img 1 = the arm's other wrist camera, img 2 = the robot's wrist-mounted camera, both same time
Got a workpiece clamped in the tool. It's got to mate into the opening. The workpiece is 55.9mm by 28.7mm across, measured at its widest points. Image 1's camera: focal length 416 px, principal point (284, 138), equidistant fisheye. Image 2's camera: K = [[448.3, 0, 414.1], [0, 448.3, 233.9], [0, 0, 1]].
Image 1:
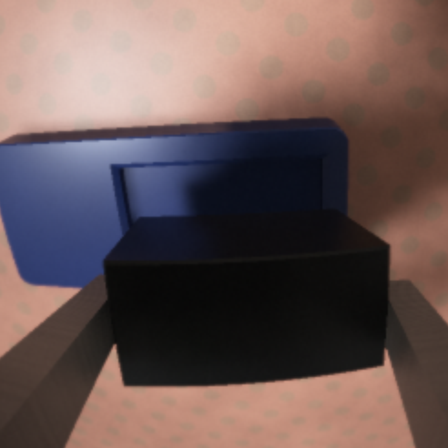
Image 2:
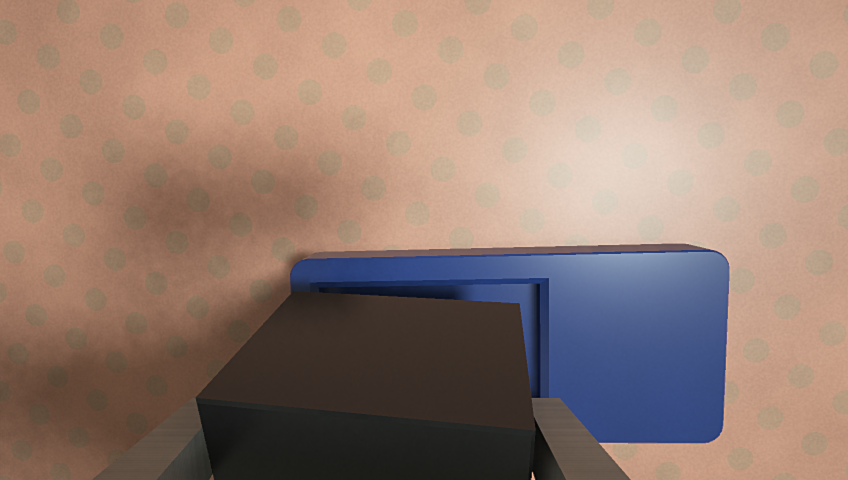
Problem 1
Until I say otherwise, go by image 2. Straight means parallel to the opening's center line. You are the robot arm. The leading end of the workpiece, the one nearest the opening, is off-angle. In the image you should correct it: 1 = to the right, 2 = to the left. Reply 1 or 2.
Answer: 2
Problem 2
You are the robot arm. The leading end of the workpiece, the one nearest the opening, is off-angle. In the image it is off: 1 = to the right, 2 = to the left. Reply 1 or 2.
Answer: 1
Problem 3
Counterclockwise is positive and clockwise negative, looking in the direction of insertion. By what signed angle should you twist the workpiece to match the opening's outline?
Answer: +2°
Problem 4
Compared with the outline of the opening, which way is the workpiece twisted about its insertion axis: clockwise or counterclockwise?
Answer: It's twisted clockwise.
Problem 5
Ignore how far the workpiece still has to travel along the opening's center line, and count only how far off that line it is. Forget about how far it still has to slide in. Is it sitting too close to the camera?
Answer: Yes
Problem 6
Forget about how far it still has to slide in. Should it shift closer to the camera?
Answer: No
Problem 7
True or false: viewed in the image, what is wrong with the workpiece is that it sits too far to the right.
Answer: False
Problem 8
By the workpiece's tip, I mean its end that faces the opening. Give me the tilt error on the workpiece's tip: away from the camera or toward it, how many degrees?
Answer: Toward the camera, 14°
